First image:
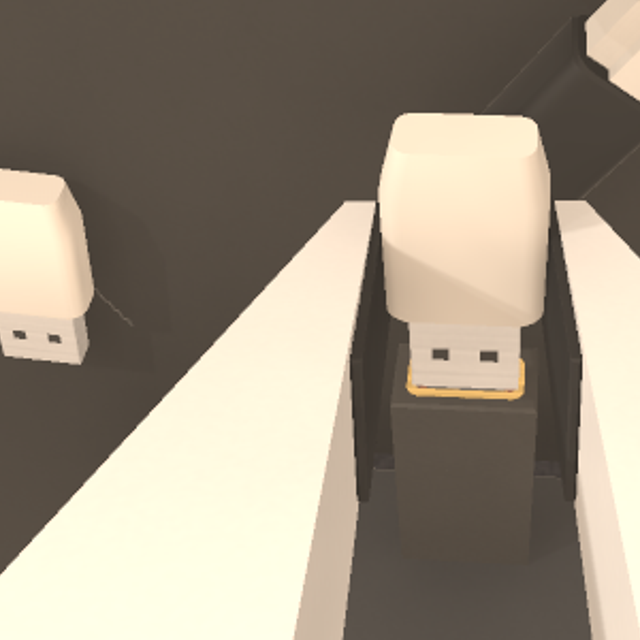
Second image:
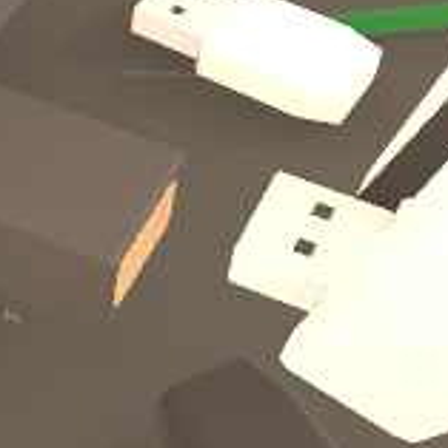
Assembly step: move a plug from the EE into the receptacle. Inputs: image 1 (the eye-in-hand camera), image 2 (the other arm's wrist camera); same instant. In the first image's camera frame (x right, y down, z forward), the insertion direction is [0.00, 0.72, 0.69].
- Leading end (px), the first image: (466, 373)
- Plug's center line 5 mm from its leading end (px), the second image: (302, 242)
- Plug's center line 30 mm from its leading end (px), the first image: (465, 170)
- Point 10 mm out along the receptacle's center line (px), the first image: (465, 320)

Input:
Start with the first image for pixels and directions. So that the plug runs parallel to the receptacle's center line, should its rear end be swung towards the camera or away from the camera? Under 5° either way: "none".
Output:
none
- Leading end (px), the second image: (252, 224)

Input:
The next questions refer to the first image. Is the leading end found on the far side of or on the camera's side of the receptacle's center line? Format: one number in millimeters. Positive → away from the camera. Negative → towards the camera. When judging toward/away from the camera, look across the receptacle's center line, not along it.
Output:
-9
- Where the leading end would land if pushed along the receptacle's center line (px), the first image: (466, 430)
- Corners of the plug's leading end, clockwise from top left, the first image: (415, 356), (519, 360), (518, 391), (411, 386)

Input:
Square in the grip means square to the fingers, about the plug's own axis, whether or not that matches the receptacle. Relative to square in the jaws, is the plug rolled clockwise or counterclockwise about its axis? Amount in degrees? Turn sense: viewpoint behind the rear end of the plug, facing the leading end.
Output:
Clockwise, 3.7°
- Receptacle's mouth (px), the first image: (466, 375)
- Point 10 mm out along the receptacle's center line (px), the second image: (236, 278)

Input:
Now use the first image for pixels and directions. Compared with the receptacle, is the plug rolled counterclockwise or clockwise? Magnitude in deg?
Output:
0.0°
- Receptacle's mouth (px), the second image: (145, 242)
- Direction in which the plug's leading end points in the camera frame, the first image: [0.00, 0.72, 0.69]
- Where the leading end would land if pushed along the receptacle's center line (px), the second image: (152, 186)
